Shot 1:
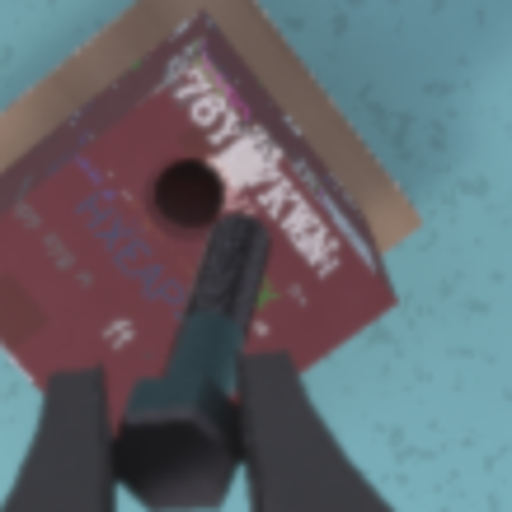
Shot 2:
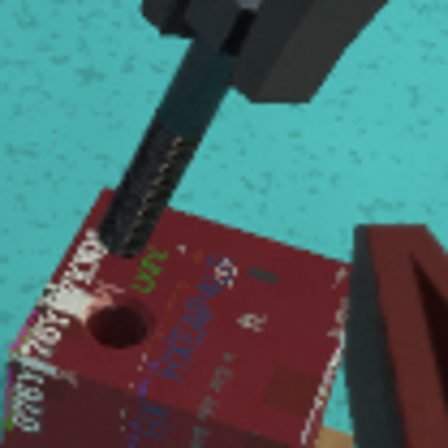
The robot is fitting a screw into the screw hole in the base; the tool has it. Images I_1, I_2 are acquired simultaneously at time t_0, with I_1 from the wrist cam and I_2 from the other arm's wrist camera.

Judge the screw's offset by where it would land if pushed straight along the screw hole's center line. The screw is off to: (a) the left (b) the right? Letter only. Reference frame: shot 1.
b
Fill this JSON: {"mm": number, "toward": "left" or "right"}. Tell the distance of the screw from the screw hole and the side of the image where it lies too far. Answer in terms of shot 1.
{"mm": 6.2, "toward": "right"}
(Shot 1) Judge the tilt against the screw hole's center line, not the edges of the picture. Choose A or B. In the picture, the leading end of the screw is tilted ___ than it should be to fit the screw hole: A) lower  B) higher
B
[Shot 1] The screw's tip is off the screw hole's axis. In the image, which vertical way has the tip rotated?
Up
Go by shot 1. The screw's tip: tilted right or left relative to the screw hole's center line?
Right
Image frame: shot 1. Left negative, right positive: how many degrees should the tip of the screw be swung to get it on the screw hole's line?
-9°
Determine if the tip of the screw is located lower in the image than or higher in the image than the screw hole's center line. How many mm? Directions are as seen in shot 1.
Lower, 3.0 mm
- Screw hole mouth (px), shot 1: [190, 196]
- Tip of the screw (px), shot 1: [240, 239]
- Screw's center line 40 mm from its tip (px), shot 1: [187, 414]
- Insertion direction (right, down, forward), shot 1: [0.00, -0.38, 0.92]
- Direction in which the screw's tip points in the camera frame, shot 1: [0.15, -0.56, 0.82]
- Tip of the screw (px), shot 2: [119, 240]
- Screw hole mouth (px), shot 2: [117, 320]
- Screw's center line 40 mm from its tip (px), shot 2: [223, 39]
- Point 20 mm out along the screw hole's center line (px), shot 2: [131, 222]
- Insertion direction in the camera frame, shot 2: [-0.12, 0.70, 0.70]
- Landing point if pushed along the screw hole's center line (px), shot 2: [112, 288]
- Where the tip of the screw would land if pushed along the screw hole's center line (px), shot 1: [238, 219]
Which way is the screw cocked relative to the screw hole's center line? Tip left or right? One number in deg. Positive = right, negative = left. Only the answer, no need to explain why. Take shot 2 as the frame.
-15
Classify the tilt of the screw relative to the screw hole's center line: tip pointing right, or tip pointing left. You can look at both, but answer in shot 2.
Left
